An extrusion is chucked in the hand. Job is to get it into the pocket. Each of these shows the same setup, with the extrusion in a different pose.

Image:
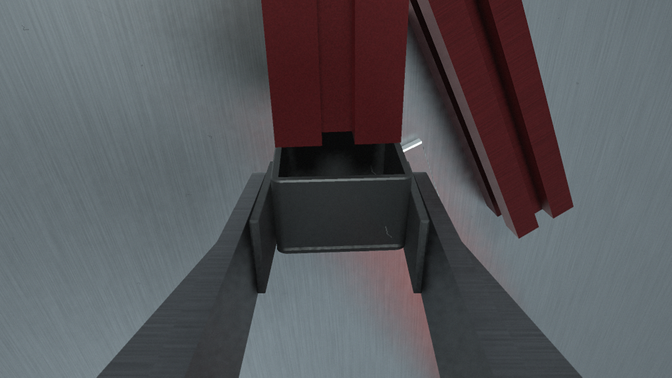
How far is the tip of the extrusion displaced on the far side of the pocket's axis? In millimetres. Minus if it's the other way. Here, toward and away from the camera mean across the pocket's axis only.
-2.1
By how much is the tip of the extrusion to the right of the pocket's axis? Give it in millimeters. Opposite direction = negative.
-0.9
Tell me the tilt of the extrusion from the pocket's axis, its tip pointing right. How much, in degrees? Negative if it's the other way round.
1.2
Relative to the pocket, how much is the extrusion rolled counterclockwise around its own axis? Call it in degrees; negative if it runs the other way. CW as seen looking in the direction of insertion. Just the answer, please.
0.0
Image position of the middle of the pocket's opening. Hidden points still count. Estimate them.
(338, 147)
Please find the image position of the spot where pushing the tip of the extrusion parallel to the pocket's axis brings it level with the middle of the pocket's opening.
(335, 150)

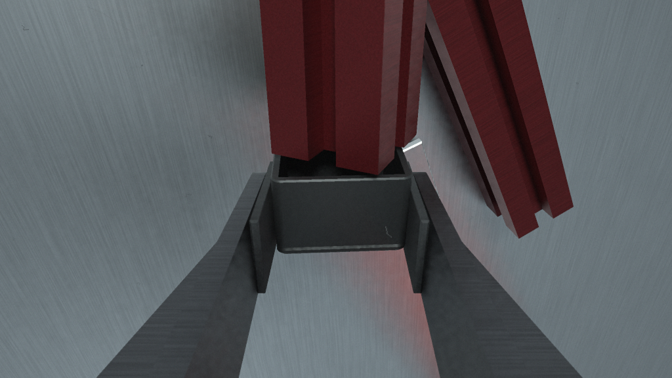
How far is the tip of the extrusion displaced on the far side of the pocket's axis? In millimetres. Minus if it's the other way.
-1.5
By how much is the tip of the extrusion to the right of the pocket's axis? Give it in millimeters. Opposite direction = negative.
2.5
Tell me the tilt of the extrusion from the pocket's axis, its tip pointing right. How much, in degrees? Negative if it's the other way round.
0.6
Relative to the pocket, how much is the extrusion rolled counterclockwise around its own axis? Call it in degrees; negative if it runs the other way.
-29.5
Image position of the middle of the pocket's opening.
(338, 147)
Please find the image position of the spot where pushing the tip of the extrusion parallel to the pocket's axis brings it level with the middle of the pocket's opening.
(347, 149)

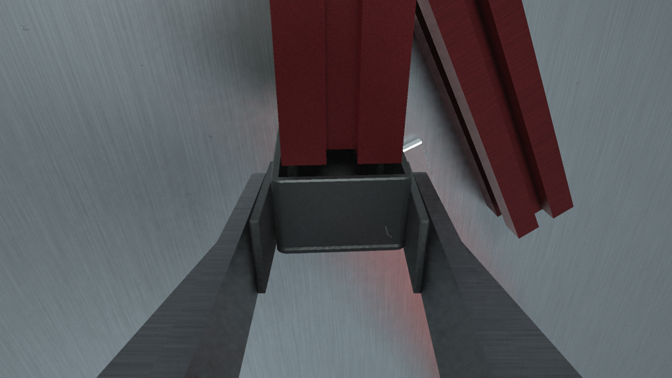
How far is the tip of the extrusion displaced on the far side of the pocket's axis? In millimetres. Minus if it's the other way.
0.0
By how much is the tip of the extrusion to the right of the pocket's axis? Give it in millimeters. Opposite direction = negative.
0.0
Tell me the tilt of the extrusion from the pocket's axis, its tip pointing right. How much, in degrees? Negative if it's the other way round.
0.0
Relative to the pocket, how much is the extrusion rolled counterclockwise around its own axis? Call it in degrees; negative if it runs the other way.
0.0
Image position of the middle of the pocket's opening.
(338, 147)
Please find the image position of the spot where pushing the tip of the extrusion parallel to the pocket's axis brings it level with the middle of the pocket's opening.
(338, 147)

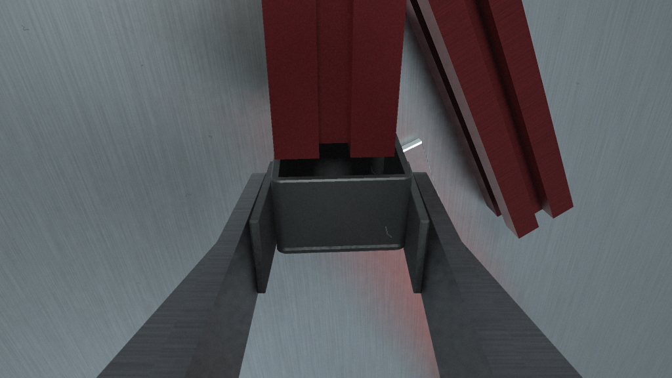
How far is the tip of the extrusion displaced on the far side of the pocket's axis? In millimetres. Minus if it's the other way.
1.1
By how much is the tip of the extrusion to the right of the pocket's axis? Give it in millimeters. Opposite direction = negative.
-1.9
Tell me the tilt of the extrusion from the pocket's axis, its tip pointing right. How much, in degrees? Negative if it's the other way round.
0.0
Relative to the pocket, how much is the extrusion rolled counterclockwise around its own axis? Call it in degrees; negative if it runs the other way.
0.4
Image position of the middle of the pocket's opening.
(338, 147)
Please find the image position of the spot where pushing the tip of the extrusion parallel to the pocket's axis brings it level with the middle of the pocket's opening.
(331, 145)

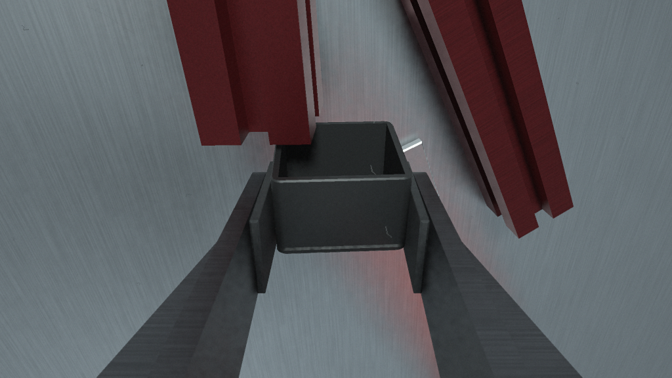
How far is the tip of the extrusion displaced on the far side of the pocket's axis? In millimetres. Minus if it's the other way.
11.8
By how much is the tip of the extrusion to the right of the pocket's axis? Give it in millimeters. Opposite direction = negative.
-20.1
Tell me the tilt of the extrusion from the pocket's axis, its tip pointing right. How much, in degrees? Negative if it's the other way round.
3.3
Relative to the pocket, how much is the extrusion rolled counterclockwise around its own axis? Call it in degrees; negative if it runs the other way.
-8.0
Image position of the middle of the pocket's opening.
(338, 147)
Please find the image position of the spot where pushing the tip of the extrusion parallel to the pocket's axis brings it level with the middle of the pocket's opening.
(268, 131)

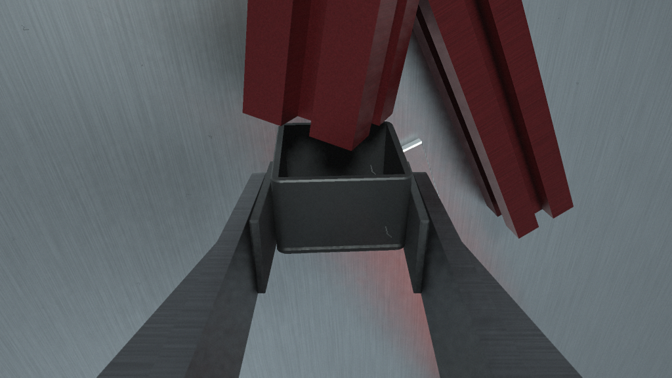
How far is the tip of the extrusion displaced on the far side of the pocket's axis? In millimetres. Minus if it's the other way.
-0.9
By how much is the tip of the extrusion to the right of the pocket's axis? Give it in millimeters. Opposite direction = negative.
-4.4
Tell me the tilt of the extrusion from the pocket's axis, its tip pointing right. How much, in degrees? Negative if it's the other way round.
-8.8
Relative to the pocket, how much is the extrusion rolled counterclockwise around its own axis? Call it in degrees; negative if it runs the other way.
-27.9
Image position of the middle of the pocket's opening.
(338, 147)
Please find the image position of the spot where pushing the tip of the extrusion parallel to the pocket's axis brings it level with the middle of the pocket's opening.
(323, 148)

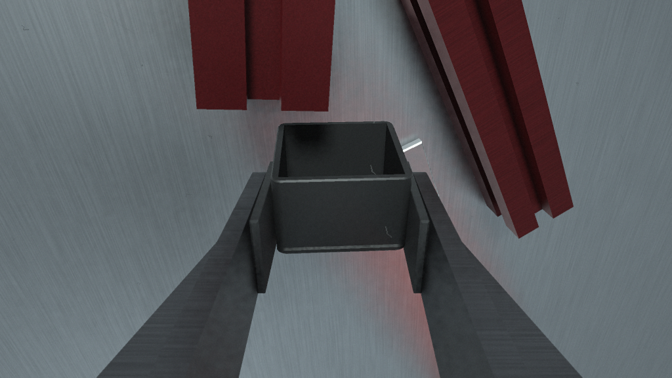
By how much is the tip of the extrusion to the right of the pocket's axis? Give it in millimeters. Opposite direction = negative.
-19.7
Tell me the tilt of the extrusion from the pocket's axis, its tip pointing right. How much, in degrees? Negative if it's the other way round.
-4.3
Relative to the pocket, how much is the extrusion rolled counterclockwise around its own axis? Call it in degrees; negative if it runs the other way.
6.0
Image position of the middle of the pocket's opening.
(338, 147)
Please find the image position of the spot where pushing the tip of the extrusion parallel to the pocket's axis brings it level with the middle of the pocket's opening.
(268, 147)

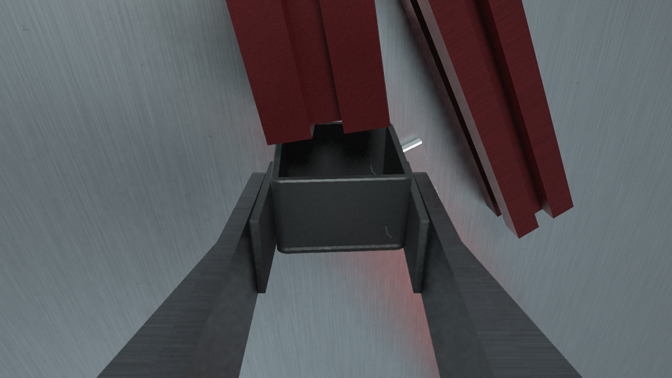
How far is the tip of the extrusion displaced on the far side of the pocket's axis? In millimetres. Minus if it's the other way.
-0.5
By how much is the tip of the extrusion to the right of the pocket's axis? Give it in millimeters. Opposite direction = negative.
-2.2
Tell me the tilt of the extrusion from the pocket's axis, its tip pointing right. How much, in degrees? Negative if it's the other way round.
10.4
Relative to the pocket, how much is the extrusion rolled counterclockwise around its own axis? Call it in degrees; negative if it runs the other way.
-4.5
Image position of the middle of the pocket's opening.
(338, 147)
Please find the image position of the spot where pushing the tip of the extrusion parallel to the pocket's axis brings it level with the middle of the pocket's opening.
(330, 147)
